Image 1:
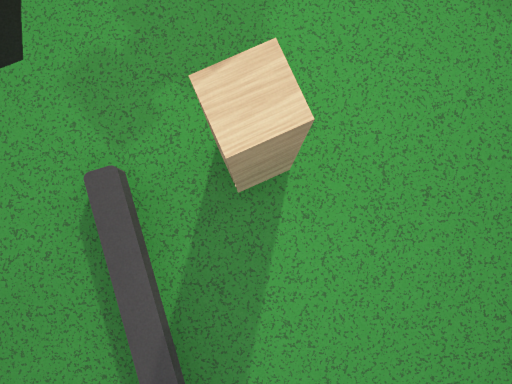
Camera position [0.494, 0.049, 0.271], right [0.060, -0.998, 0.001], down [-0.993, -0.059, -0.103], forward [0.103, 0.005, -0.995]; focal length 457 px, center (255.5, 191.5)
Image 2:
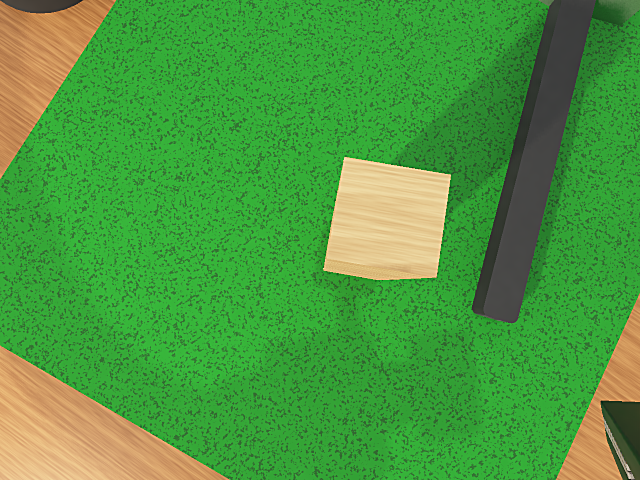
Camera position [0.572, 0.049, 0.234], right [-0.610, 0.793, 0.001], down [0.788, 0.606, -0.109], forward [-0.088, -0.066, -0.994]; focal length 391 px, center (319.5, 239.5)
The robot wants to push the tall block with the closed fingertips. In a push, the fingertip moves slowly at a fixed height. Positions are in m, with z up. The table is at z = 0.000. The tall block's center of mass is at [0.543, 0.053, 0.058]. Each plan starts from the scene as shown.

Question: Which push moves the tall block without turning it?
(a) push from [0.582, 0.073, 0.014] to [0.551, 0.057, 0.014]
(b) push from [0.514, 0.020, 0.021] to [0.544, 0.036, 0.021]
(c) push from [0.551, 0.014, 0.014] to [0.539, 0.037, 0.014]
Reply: (a)

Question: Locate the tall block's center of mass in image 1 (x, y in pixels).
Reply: [252, 134]
